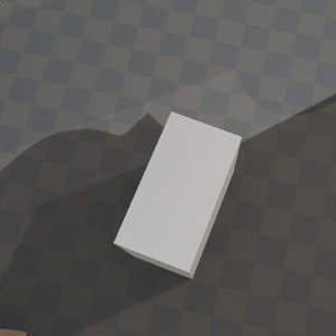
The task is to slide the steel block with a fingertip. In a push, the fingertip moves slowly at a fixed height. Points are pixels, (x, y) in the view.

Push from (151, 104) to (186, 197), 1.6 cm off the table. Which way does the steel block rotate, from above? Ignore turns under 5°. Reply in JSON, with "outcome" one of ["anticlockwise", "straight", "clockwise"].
{"outcome": "clockwise"}
